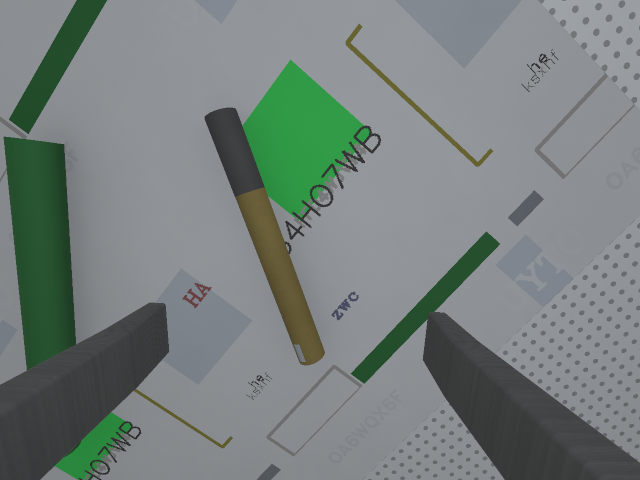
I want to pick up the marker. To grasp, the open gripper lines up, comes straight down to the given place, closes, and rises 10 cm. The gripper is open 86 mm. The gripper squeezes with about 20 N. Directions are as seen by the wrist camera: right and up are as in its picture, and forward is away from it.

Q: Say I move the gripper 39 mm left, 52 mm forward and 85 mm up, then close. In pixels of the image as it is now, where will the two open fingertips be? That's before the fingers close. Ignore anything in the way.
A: [146, 132] and [313, 138]

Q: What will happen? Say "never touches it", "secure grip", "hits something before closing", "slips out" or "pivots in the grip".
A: secure grip
